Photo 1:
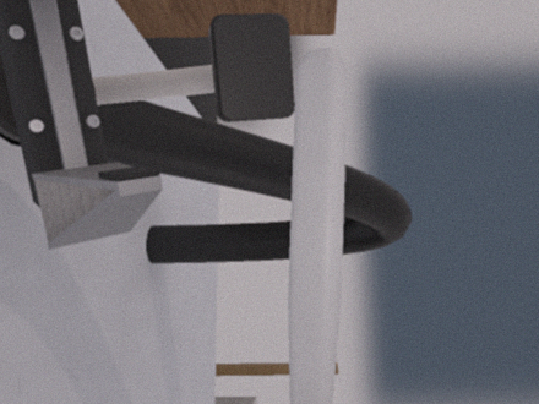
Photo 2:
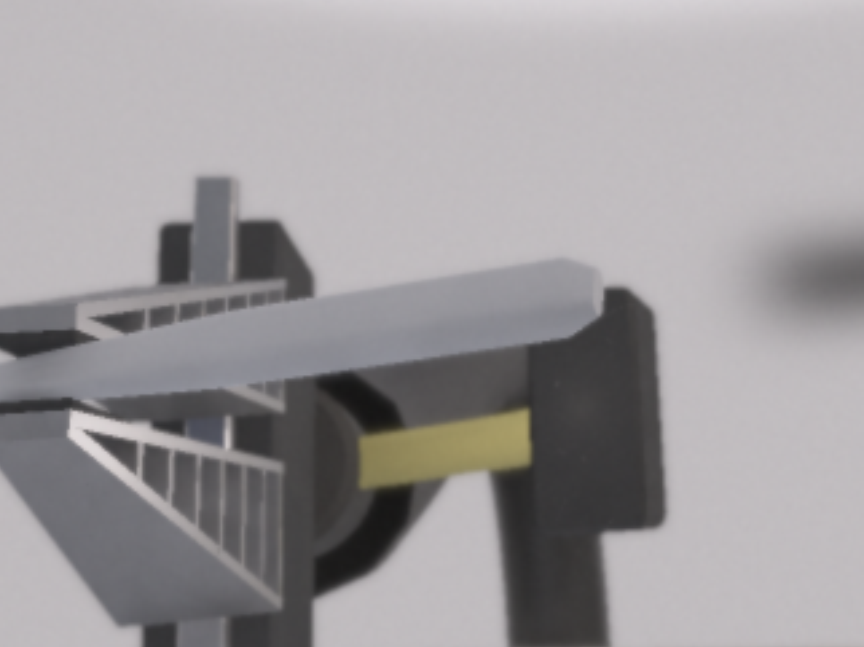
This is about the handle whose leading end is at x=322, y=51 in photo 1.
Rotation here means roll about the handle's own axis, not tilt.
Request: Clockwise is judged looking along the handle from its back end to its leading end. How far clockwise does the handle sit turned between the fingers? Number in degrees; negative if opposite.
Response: -26

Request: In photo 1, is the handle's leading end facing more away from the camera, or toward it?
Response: away

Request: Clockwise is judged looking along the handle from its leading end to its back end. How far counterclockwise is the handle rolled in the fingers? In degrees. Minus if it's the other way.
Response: -26

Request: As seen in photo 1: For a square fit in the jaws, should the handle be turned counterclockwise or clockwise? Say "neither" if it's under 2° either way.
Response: clockwise

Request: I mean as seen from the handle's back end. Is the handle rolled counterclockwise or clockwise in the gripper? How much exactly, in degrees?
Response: 26° counterclockwise
